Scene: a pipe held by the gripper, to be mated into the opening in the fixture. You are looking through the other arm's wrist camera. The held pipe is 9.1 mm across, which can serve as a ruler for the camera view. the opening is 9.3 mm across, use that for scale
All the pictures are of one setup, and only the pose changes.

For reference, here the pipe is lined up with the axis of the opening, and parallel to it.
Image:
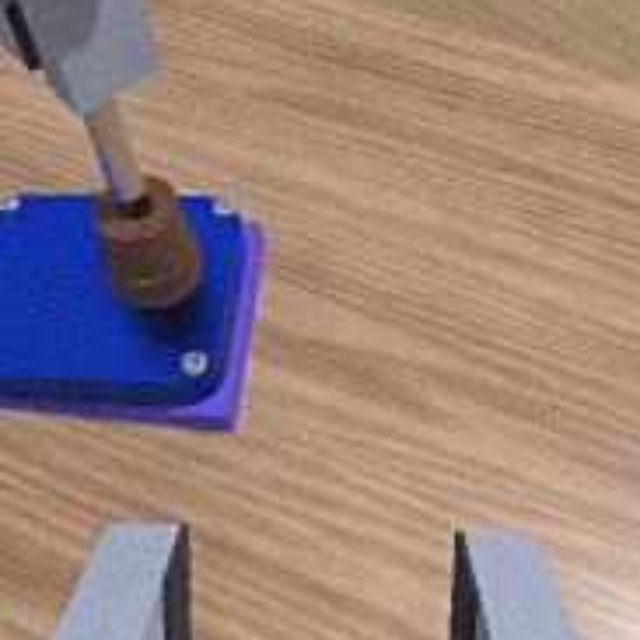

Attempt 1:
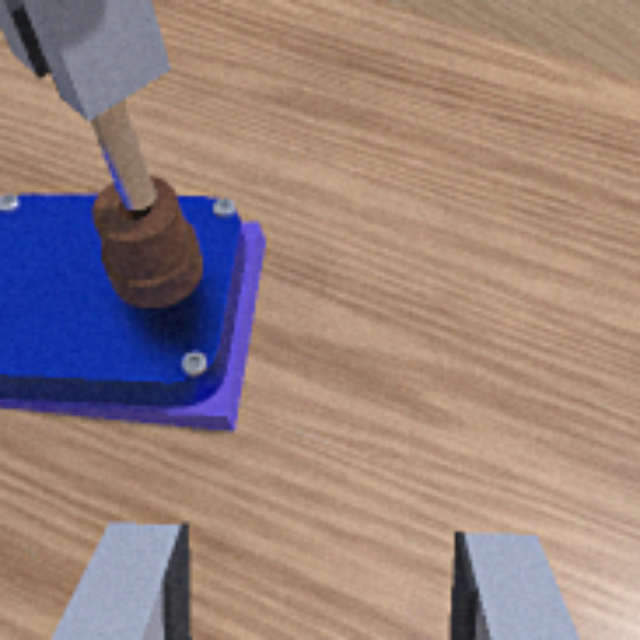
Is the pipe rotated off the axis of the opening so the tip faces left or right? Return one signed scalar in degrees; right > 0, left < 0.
1
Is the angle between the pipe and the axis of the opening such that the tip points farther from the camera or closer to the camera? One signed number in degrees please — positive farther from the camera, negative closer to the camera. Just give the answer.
-2
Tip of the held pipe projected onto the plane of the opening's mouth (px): x=145, y=217

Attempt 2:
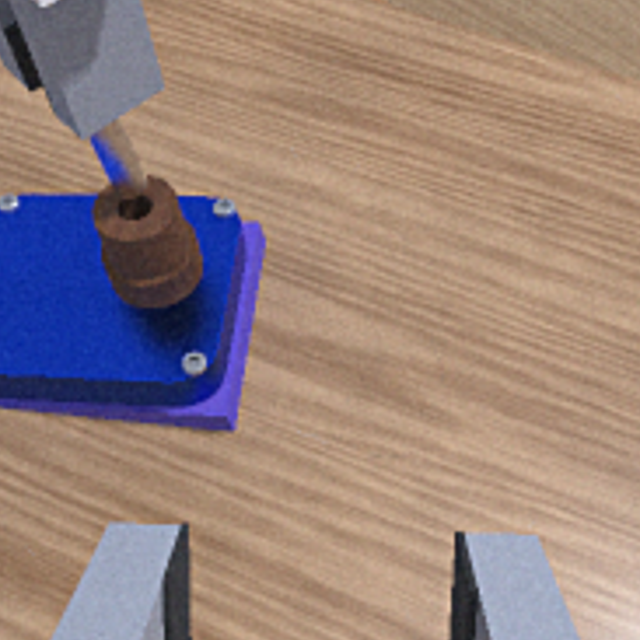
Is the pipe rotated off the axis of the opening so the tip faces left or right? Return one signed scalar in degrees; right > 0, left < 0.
4
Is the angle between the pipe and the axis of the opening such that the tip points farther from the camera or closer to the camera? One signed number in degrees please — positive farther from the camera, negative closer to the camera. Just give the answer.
8
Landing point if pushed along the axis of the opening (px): x=136, y=199

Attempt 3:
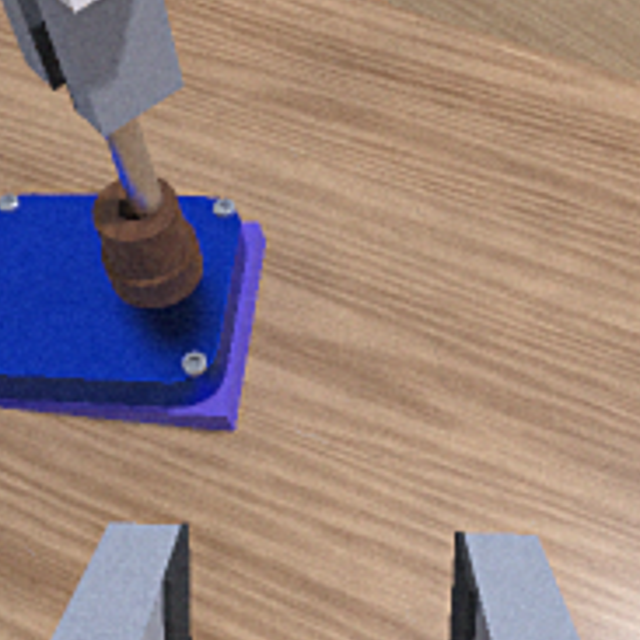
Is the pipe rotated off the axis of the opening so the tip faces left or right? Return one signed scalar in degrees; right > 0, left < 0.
0
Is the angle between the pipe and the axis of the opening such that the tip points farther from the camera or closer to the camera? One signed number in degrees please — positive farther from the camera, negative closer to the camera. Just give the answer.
0
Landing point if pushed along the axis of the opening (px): x=148, y=206

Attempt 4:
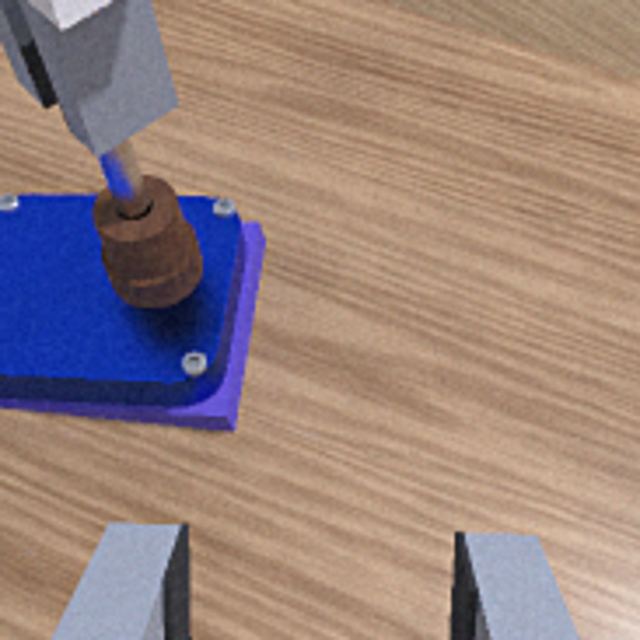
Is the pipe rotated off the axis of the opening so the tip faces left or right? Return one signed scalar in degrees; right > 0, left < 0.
0
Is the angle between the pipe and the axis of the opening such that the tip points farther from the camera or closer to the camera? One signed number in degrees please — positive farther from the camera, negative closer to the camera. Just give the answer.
8
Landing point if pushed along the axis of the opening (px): x=134, y=206

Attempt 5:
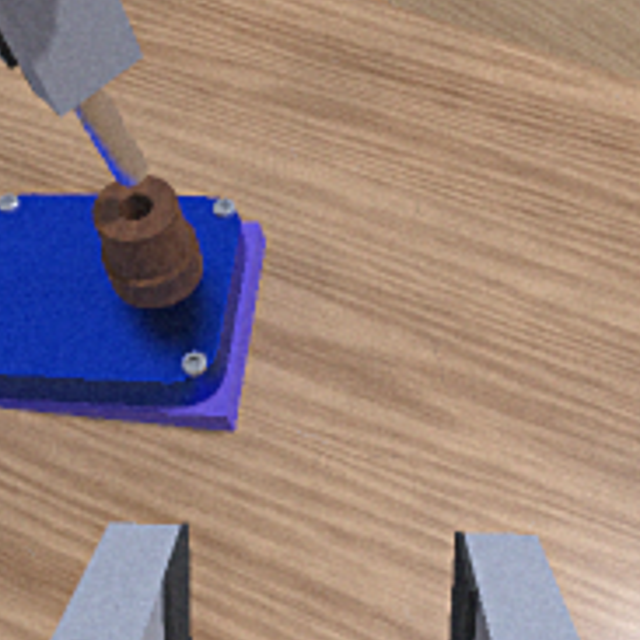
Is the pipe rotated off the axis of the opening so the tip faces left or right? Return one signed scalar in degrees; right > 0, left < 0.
8
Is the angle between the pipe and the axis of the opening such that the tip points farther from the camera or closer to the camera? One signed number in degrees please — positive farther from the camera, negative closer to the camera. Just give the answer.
3
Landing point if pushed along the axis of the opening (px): x=143, y=206

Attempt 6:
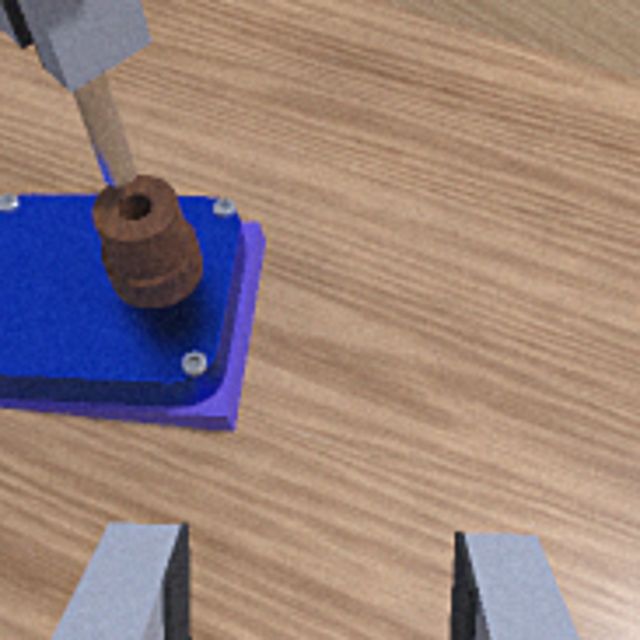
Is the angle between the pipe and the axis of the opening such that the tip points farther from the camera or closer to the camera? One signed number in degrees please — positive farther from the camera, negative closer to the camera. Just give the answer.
-3
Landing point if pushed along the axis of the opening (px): x=127, y=194

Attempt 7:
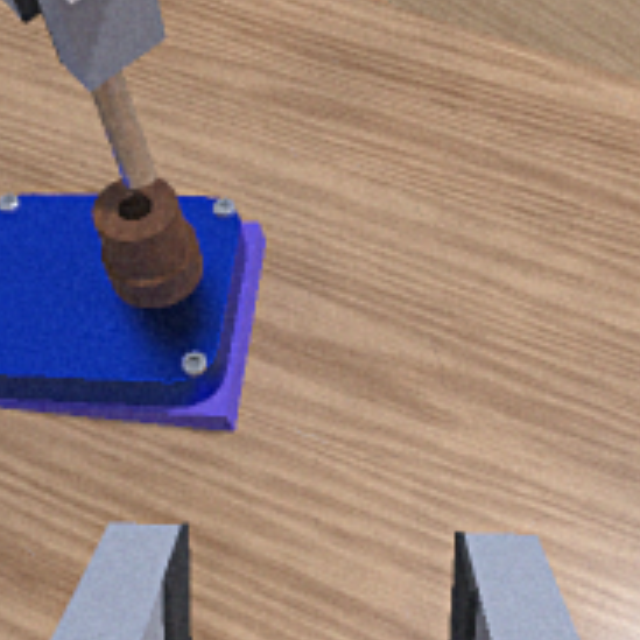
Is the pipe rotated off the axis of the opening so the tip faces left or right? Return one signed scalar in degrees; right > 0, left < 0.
0
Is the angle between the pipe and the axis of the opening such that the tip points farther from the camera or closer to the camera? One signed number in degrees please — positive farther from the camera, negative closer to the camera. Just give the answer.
-14
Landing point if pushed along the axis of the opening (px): x=146, y=197
